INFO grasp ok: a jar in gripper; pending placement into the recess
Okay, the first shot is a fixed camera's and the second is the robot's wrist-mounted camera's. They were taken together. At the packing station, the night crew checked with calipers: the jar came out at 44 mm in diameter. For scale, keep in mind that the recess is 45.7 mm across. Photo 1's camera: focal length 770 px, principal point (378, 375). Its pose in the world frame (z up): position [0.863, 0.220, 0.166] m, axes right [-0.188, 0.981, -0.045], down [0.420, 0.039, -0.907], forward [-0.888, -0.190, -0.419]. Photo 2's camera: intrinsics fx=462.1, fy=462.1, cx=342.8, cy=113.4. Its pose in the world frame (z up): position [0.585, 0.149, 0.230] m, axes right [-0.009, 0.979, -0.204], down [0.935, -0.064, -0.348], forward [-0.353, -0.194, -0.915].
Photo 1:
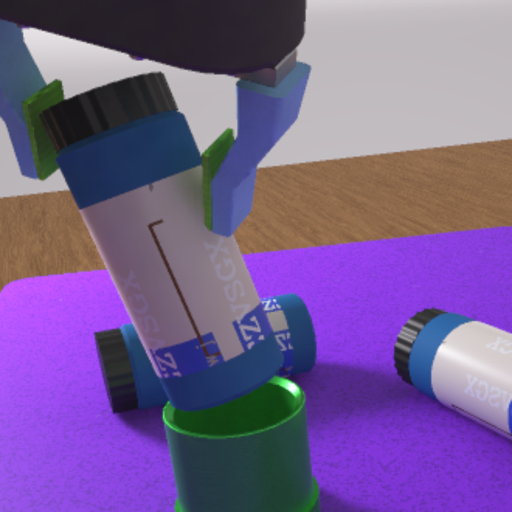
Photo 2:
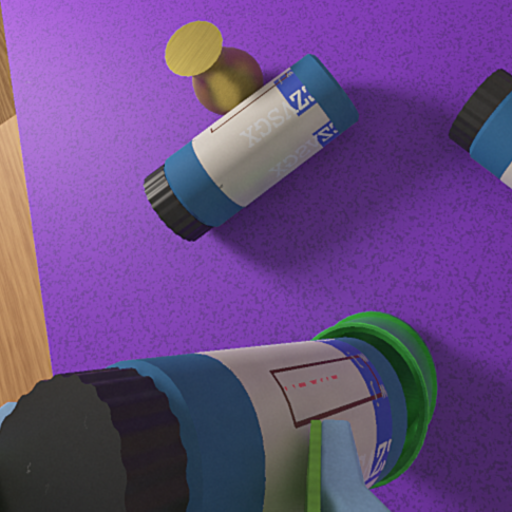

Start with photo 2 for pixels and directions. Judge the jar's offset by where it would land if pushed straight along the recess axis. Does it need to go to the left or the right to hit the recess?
right

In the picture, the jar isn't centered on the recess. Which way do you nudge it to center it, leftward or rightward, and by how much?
Rightward, 0.6 mm
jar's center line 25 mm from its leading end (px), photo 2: (310, 421)
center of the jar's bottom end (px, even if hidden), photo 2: (349, 407)

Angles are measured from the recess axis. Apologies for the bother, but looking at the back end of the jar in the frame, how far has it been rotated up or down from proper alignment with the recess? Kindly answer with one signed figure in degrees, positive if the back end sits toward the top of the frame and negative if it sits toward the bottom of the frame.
+2°

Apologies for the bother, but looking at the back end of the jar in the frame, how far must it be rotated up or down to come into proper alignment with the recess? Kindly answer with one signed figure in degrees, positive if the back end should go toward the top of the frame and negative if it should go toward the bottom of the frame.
-2°

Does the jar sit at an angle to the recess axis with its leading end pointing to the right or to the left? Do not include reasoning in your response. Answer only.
right

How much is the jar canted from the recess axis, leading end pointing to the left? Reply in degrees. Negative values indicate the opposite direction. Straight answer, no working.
-17
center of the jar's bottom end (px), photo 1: (230, 384)
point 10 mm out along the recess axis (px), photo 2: (350, 408)
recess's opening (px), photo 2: (355, 401)
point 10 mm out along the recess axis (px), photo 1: (231, 378)
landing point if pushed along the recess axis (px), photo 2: (353, 402)
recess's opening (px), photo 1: (234, 402)
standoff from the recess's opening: 7.5 mm
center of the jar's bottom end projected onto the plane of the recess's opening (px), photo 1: (232, 402)
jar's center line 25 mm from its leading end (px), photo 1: (203, 322)

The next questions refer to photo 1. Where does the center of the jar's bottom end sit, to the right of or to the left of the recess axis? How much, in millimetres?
left, 0.7 mm
